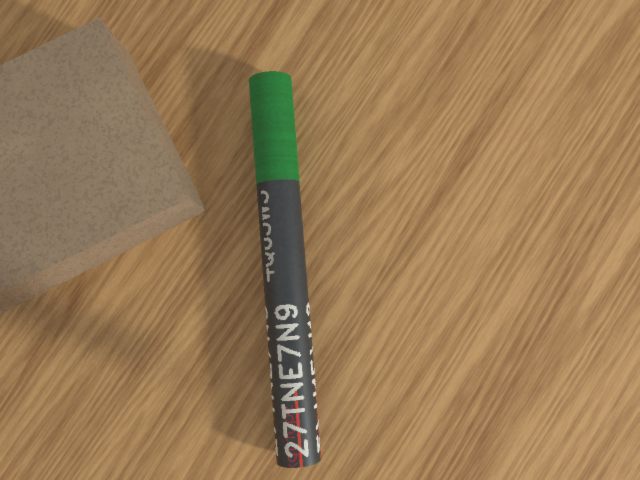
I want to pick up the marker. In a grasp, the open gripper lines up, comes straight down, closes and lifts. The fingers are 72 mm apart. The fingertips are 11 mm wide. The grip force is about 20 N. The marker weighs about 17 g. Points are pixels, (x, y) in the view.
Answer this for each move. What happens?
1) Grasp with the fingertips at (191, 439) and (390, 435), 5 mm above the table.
It's held firmly, and lifts cleanly.
